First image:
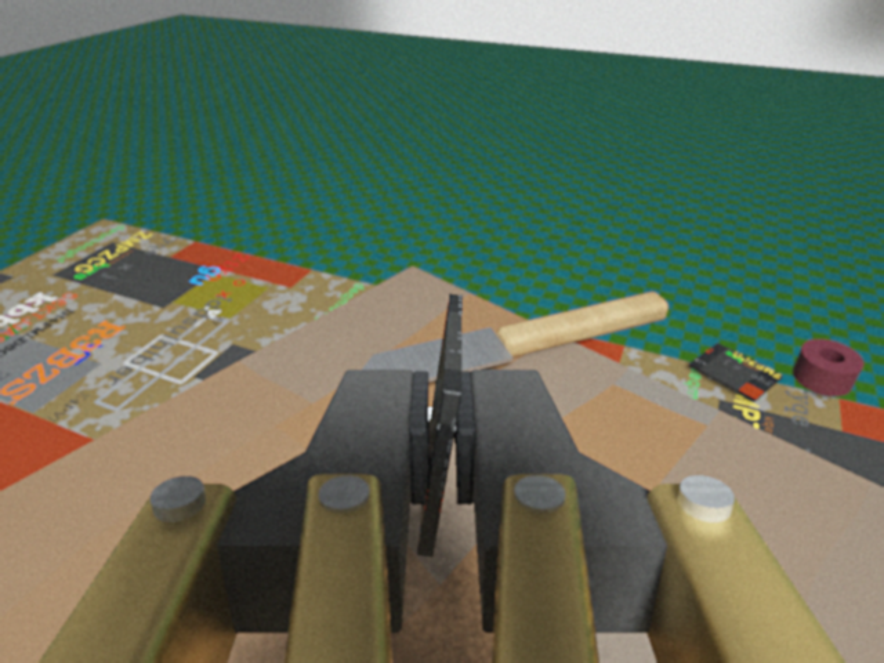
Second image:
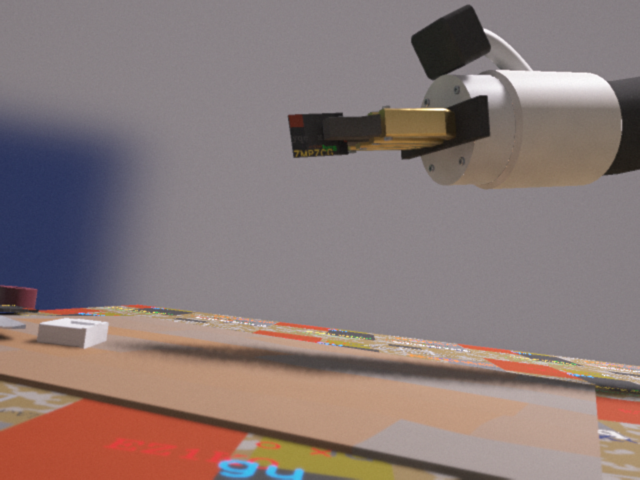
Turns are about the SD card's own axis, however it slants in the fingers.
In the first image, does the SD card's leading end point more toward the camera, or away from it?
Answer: Away
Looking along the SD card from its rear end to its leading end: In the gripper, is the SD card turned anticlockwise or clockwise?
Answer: Clockwise
